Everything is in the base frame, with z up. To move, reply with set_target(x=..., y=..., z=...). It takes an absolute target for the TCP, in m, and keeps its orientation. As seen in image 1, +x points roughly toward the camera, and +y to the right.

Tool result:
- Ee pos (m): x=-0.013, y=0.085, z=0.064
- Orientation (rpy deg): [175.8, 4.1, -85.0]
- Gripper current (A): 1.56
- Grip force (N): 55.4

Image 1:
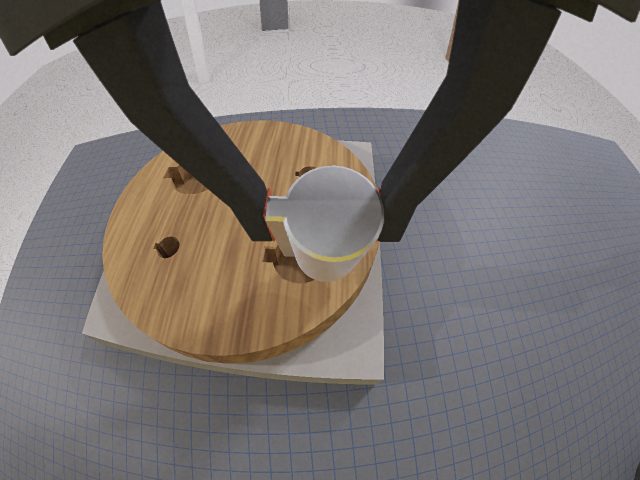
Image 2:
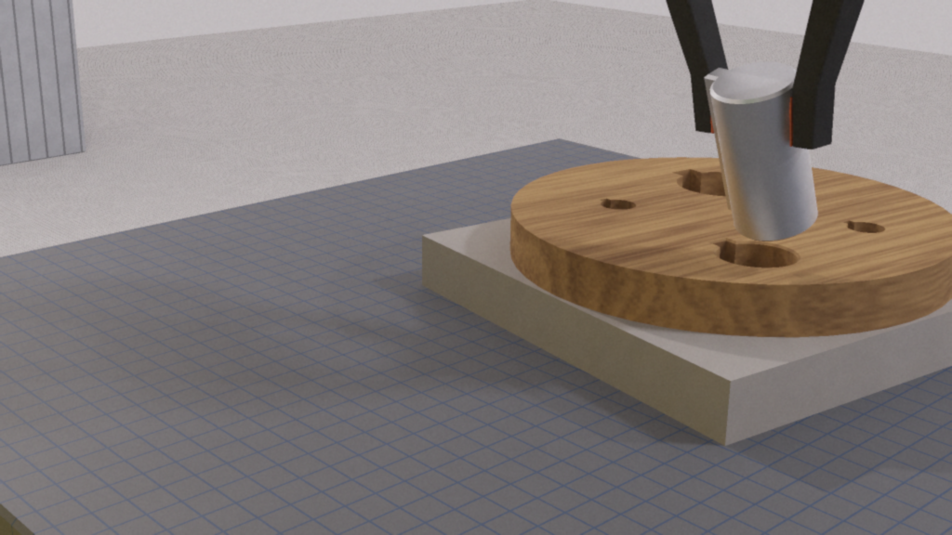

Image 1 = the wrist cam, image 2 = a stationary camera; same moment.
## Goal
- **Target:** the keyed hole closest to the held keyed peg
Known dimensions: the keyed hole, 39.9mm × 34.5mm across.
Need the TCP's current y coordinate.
0.085 m
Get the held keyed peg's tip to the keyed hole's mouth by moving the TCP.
set_target(x=-0.019, y=0.069, z=0.044)
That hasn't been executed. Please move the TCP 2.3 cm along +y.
set_target(x=-0.013, y=0.108, z=0.064)
